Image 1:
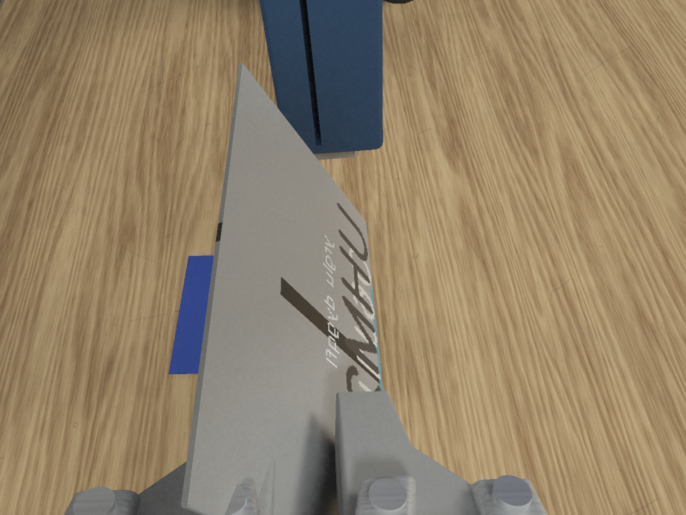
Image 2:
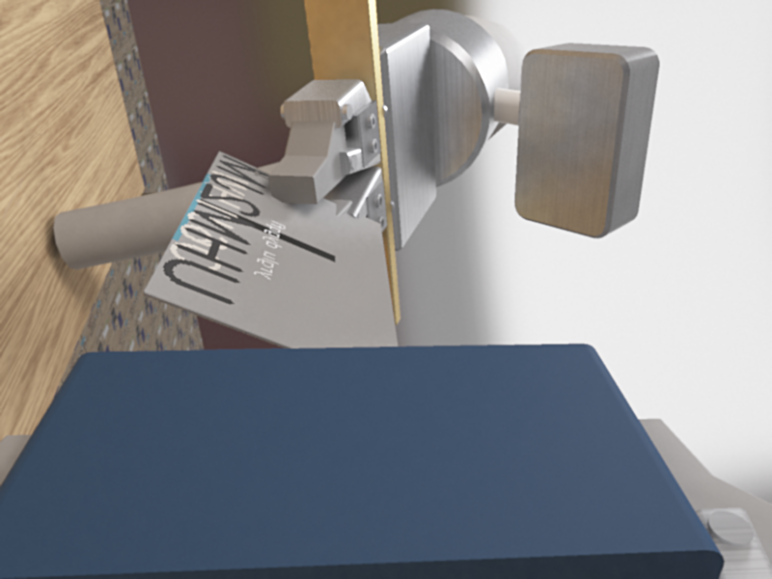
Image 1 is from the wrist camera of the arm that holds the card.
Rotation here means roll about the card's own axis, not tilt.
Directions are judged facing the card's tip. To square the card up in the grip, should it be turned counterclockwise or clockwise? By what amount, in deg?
counterclockwise, 31.8°

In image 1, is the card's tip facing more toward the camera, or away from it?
away
